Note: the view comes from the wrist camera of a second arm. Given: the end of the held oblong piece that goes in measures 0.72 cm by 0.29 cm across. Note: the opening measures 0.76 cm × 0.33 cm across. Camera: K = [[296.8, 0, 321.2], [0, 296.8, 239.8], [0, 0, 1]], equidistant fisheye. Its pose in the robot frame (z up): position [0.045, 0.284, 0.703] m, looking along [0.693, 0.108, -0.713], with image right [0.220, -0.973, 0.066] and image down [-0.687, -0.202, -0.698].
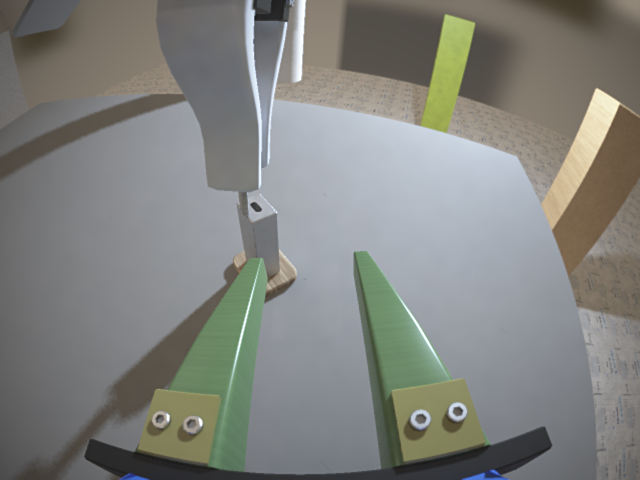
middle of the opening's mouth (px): [256, 207]
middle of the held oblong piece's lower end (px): [244, 209]
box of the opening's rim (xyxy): [250, 202, 262, 212]
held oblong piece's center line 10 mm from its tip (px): [242, 194]
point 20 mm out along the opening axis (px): [252, 168]
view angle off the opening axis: 51°
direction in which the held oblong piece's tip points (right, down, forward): [-0.14, 0.56, 0.82]
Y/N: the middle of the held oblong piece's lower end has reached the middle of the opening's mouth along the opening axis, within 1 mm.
yes
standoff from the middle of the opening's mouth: 0.8 mm
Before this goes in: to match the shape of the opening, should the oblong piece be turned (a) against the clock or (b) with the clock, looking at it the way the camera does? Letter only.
a
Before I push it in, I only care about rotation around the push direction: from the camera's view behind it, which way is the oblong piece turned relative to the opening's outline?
Clockwise
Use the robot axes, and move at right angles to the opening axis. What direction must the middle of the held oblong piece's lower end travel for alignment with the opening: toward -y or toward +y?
-y
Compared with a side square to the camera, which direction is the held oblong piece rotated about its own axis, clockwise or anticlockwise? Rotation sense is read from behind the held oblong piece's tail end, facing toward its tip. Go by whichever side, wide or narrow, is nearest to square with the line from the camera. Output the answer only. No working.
anticlockwise
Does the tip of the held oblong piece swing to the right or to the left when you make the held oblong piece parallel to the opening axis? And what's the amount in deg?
right, 2°
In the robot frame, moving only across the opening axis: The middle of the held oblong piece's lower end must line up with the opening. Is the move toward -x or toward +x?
+x
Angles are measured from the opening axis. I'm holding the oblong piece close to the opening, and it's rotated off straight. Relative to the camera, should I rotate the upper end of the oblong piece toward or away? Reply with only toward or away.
away
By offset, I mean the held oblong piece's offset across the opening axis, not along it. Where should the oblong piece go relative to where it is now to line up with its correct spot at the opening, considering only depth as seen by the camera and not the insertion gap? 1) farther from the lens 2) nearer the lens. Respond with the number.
1
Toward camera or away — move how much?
1.9 mm away from the camera.
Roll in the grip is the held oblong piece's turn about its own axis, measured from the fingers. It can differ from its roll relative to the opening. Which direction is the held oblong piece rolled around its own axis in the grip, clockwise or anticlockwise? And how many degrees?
anticlockwise, 29°
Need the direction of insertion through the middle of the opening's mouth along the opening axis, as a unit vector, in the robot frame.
[0.00, 0.00, -1.00]
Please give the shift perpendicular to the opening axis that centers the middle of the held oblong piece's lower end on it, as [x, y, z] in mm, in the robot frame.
[4.1, -3.7, 0.0]
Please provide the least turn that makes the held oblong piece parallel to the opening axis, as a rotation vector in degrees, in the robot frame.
[-6, 9, 0]
